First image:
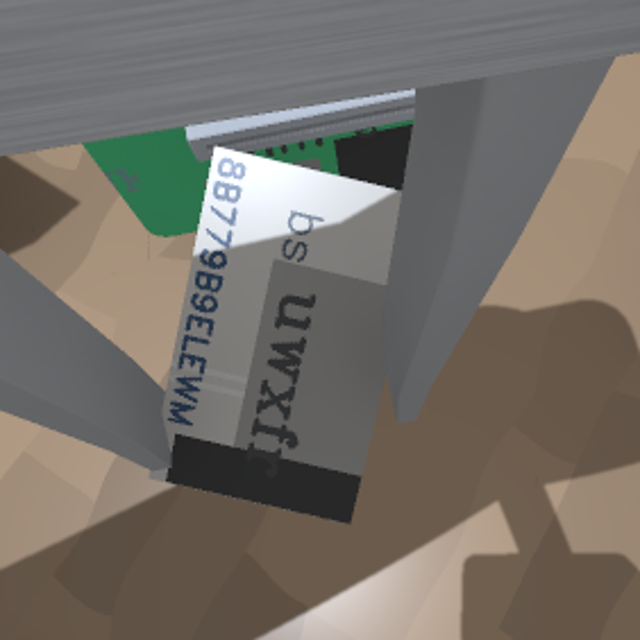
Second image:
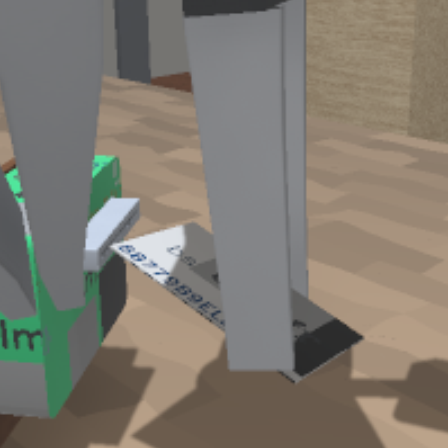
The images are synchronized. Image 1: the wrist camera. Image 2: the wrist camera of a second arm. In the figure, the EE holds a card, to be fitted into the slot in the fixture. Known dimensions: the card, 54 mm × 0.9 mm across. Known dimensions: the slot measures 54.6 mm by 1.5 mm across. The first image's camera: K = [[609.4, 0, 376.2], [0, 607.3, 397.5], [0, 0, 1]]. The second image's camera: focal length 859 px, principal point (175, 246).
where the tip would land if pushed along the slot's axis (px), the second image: (120, 232)
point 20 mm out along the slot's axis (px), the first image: (326, 194)
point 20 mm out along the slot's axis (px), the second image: (169, 234)
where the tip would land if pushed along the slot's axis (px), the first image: (312, 127)
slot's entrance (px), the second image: (120, 232)
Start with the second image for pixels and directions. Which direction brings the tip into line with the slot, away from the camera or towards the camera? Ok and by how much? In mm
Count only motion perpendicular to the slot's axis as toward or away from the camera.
0.0 mm
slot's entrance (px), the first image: (312, 127)
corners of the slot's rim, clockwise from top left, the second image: (137, 209), (137, 213), (101, 258), (101, 254)
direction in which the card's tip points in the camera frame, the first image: [0.23, -0.97, -0.11]
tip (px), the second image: (153, 233)
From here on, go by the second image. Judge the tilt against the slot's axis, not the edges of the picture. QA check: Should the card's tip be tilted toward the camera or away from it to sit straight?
The tip should be tilted 18.0° toward the camera.
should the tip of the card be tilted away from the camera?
no
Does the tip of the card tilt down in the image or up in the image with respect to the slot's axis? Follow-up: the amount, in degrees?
28.7° up
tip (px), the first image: (322, 171)
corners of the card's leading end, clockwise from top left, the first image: (220, 146), (423, 195), (422, 196), (221, 147)
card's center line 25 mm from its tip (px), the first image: (300, 271)
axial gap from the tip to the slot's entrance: 13.5 mm
